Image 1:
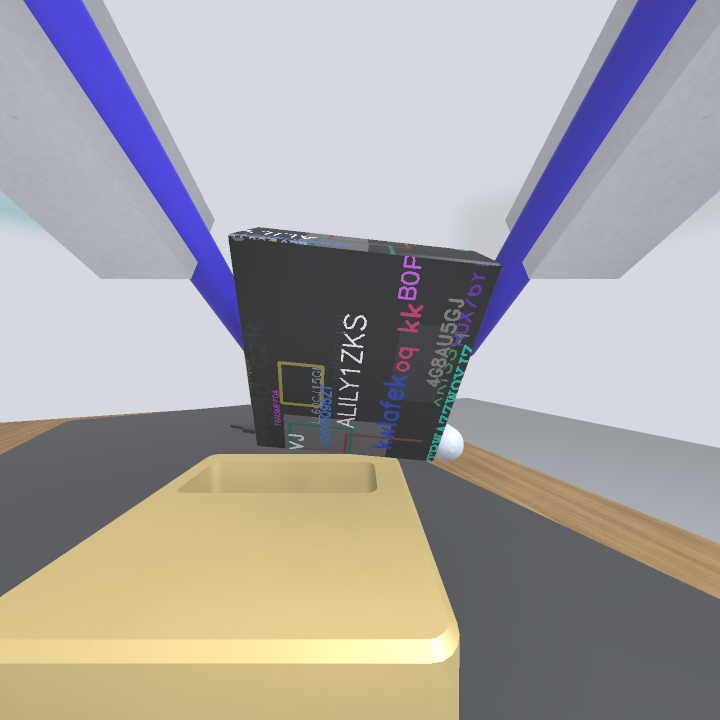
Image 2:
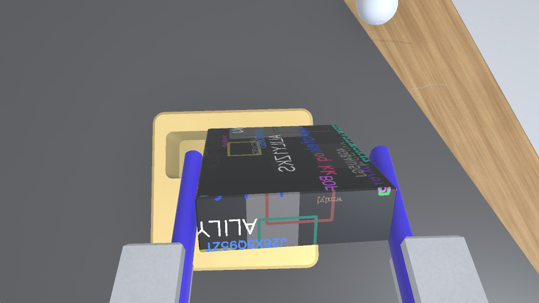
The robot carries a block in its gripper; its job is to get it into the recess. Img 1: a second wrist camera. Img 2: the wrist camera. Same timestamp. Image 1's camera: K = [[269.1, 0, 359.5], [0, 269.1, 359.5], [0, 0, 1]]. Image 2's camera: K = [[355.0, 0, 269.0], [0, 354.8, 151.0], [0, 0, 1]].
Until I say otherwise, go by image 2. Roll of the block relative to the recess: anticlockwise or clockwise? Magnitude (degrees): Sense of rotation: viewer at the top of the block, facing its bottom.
0 degrees
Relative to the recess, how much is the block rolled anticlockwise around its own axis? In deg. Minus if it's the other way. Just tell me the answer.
0
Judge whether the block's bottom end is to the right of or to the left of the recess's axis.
right
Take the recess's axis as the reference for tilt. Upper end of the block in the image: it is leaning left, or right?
right
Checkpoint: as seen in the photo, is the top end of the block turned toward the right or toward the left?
right
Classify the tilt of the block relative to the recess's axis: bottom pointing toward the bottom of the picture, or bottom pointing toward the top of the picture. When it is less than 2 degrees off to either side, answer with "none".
up
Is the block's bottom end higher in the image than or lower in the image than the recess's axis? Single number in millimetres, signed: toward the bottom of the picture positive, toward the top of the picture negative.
-1.6
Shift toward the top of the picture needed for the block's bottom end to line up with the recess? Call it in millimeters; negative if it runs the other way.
-1.6
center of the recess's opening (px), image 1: (285,475)
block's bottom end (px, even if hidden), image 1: (347,433)
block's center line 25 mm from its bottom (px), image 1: (354,371)
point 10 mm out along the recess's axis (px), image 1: (285,445)
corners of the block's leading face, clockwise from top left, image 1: (273,409), (423,423), (432,461), (257,445)
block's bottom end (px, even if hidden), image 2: (273,145)
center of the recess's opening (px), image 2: (229,153)
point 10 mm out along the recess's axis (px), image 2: (226,150)
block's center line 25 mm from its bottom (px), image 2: (281,169)
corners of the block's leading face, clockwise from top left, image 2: (208,129), (336,125), (333,160), (210,166)
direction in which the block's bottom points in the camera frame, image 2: [-0.11, -0.36, 0.93]
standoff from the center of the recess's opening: 13.7 mm
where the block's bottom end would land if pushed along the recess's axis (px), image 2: (273,150)
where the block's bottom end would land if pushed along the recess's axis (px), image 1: (347,474)
